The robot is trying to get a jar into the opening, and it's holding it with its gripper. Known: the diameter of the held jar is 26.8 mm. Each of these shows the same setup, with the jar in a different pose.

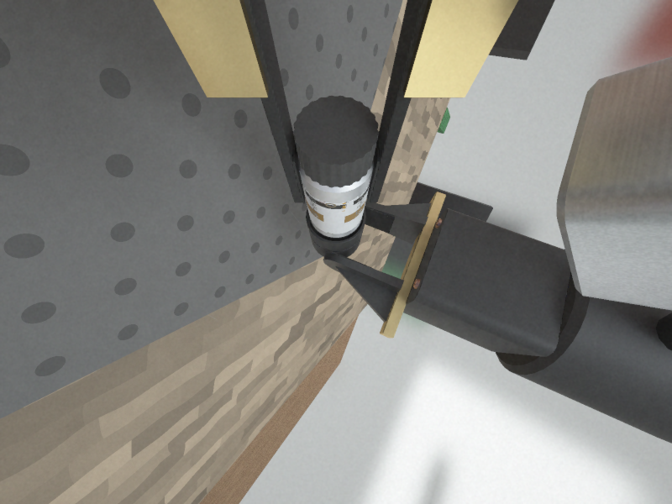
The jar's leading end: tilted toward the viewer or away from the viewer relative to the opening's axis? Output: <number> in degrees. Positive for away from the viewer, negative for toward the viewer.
0
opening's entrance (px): (335, 215)
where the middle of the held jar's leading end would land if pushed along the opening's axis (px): (335, 215)
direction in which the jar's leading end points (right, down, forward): [0.00, 0.29, 0.96]

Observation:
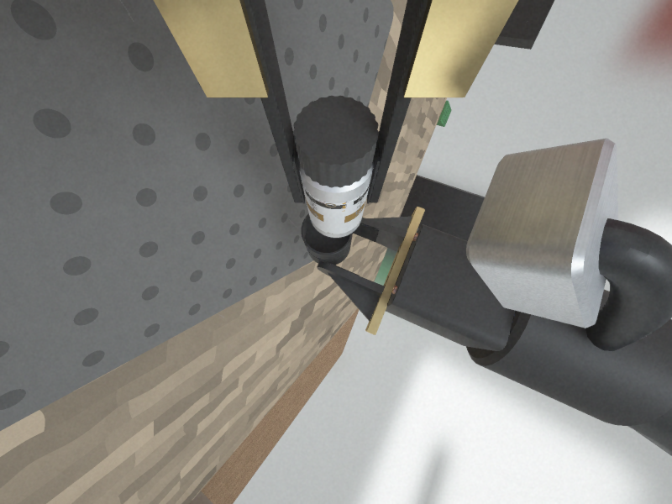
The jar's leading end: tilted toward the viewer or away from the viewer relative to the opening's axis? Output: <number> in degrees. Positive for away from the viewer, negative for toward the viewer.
-2
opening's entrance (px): (326, 229)
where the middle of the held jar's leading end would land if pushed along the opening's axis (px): (336, 229)
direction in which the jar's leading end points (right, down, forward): [0.00, 0.29, 0.96]

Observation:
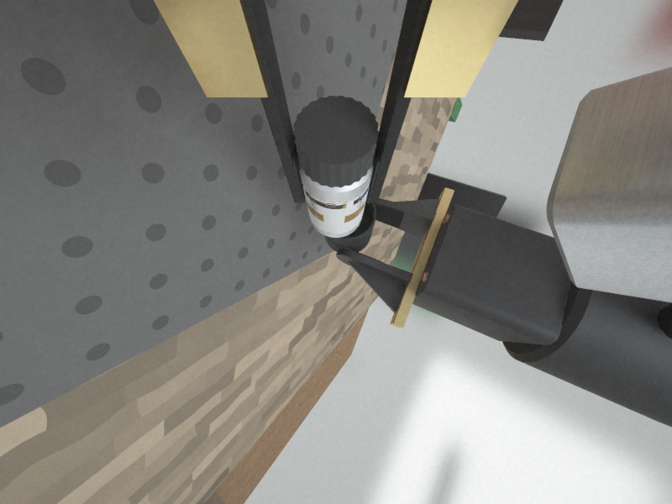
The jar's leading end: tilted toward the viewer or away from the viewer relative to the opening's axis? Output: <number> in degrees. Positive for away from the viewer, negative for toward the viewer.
-2
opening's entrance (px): (347, 212)
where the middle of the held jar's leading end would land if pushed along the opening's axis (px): (336, 220)
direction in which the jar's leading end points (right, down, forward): [0.00, 0.29, 0.96]

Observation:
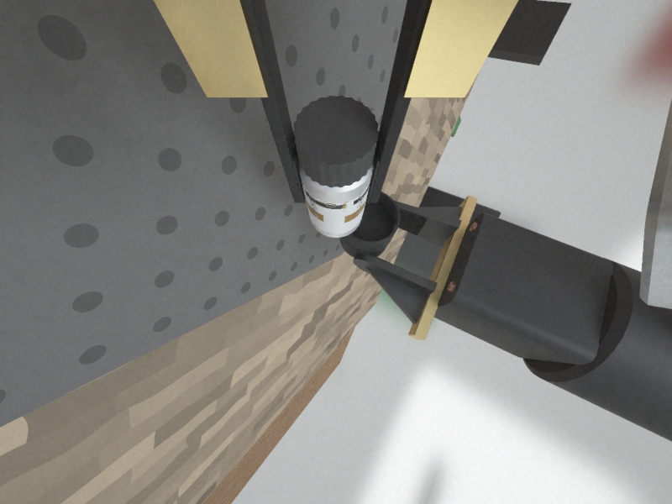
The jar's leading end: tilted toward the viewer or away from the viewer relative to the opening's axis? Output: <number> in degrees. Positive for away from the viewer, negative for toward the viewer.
0
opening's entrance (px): (370, 215)
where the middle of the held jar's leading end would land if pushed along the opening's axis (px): (335, 215)
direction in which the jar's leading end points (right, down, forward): [0.00, 0.29, 0.96]

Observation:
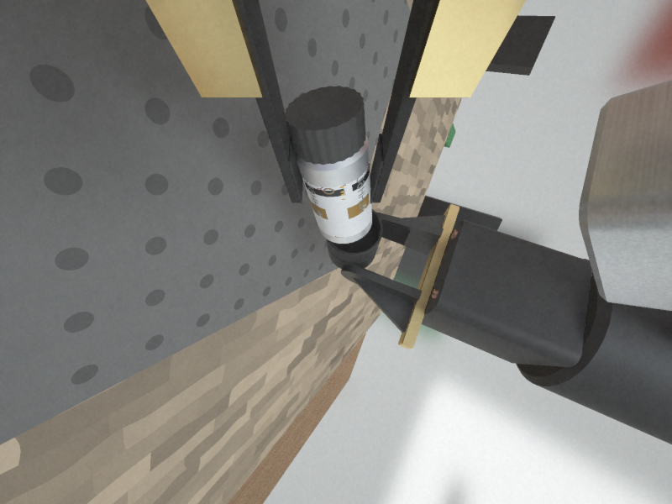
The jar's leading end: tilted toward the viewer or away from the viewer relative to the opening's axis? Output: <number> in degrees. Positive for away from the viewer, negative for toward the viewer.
-12
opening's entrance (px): (353, 227)
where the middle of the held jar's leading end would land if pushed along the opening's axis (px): (345, 230)
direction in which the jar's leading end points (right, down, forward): [0.15, 0.54, 0.83]

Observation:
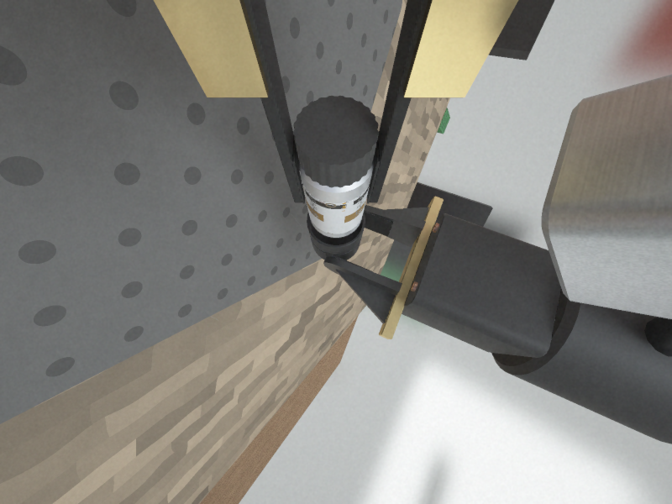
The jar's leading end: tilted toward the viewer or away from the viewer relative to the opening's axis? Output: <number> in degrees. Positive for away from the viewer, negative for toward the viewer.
0
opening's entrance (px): (336, 219)
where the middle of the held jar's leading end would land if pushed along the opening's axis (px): (335, 218)
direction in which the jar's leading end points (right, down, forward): [0.00, 0.29, 0.96]

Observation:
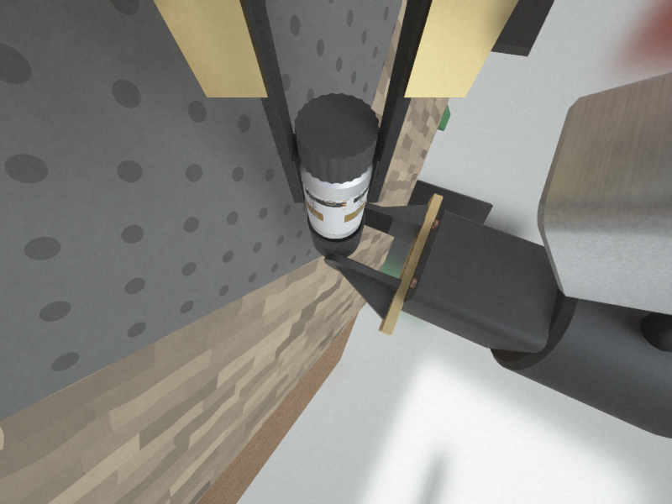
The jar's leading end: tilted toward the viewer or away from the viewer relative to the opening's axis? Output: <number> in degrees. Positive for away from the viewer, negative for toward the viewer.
-3
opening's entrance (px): (336, 216)
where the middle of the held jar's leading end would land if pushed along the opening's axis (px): (335, 220)
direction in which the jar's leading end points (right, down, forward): [-0.01, 0.33, 0.94]

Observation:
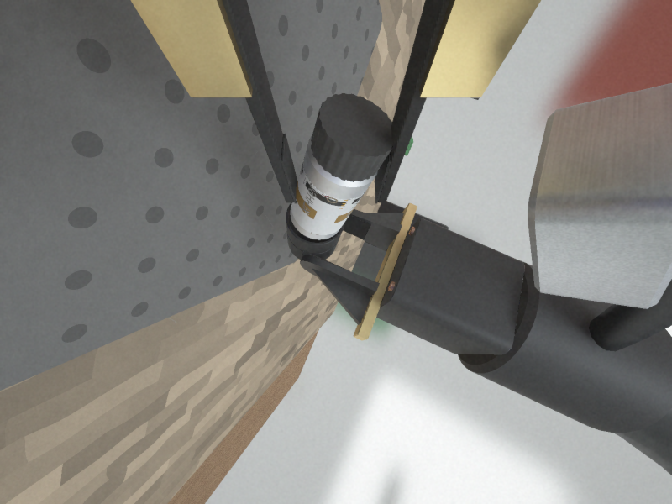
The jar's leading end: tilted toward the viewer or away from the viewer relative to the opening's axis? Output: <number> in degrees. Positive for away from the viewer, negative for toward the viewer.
-4
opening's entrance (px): (316, 217)
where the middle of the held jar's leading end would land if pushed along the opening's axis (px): (315, 220)
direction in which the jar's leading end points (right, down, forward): [-0.29, 0.37, 0.88]
